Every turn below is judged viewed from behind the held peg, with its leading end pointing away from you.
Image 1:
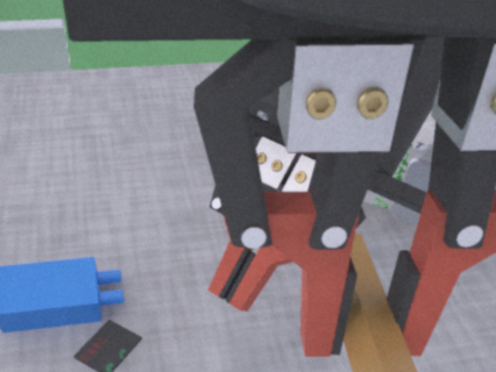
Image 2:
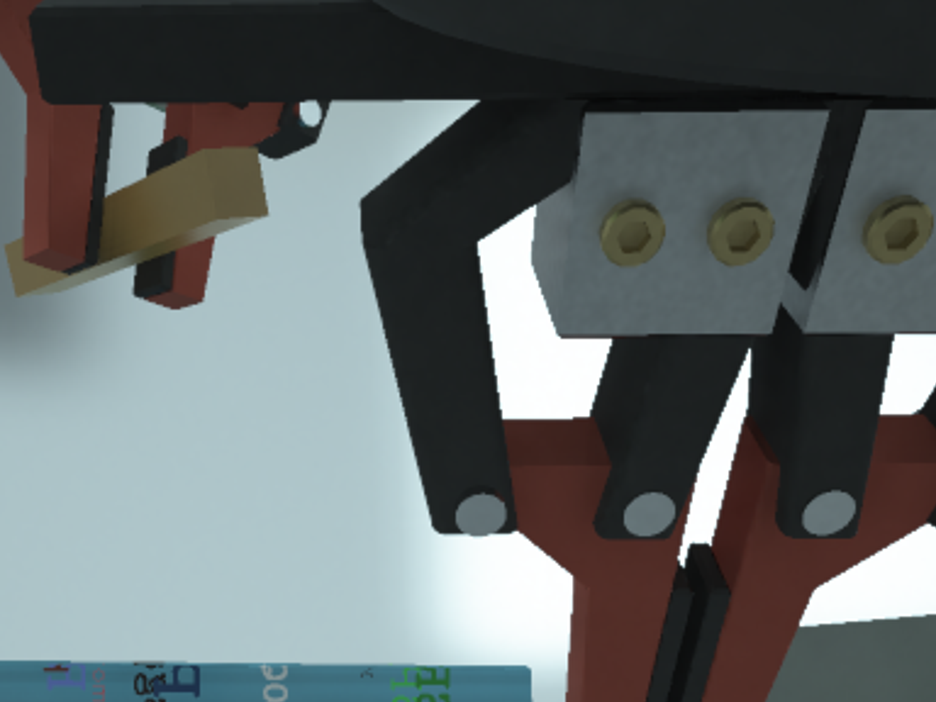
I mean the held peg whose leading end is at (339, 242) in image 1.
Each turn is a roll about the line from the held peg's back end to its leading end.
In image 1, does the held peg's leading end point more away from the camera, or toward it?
away
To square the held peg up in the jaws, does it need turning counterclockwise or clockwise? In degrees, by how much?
22° counterclockwise
